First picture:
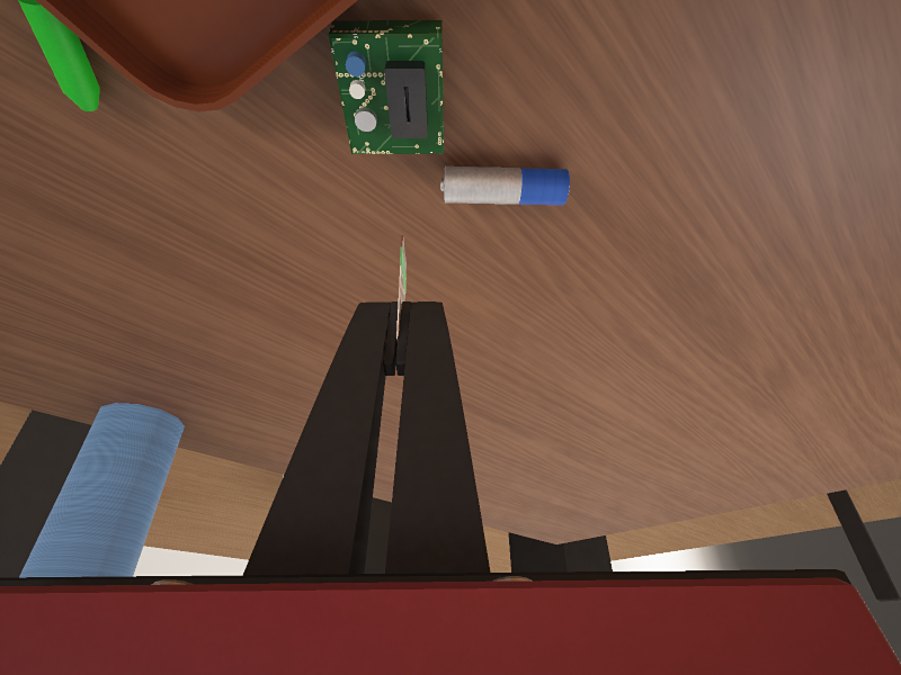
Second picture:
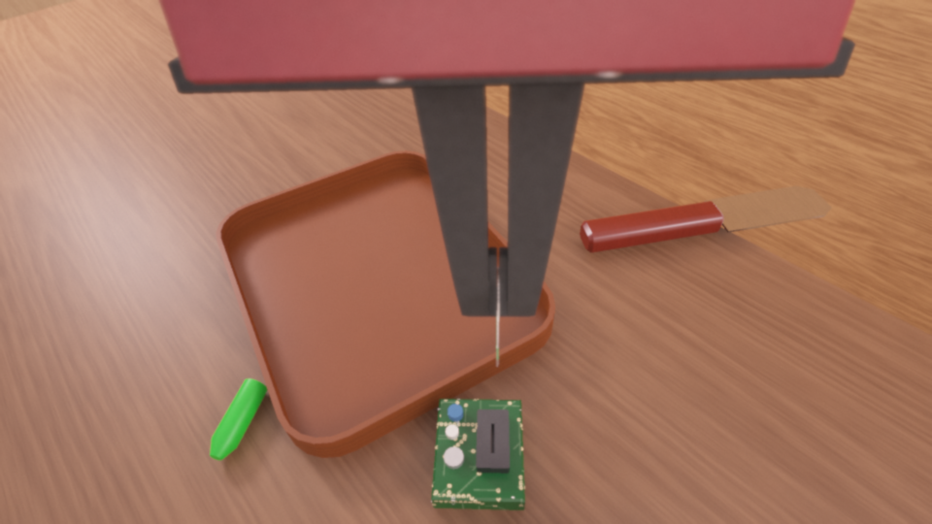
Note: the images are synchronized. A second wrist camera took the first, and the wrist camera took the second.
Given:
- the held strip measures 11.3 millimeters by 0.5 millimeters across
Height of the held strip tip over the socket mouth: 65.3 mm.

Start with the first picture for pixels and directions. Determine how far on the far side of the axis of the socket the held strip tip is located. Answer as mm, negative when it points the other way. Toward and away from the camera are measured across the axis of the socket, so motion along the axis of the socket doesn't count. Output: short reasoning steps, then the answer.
The first picture: tip at [404, 251], socket at [407, 105]
The second picture: tip at [497, 349], socket at [492, 437]
Let g be the gap along the axis, d the offset away from the first picture's camera, and s the offset to the right in the first picture
s ≈ 2.3 mm
In the first picture it looks 33.2 mm out along the axis: 0.48 g + 0.88 d - 0.01 s = 33.2
In the second picture it looks 24.1 mm out along the axis: 0.41 g - 0.9 d - 0.16 s = 24.1
Solving: g = 64.9 mm, d = 2.4 mm
=> 2.4
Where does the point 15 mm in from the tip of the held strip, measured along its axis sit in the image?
[402, 297]
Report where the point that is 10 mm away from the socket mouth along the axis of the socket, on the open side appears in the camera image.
[405, 122]
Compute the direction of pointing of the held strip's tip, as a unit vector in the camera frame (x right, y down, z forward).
[-0.02, -0.83, 0.55]
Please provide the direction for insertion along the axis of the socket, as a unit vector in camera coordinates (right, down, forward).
[-0.01, -0.82, 0.58]
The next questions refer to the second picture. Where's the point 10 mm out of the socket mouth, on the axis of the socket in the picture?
[492, 425]
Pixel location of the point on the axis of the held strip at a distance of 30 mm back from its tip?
[498, 285]
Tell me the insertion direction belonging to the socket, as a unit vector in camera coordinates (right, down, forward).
[0.05, 0.68, 0.73]
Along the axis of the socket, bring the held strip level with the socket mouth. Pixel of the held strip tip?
[497, 444]
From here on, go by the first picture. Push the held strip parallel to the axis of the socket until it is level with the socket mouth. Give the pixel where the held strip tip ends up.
[413, 113]
